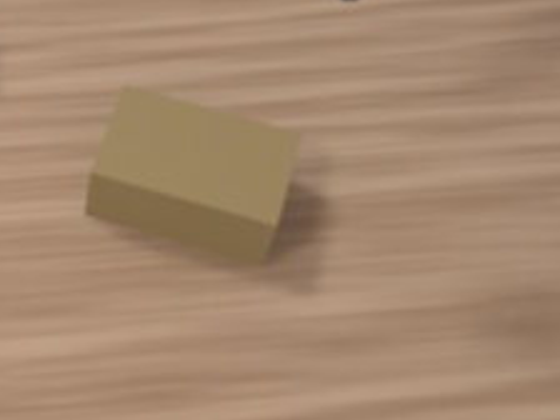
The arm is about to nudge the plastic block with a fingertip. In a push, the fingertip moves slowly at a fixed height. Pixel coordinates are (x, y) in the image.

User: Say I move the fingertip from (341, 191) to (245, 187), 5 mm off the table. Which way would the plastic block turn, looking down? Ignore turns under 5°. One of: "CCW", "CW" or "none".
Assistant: none
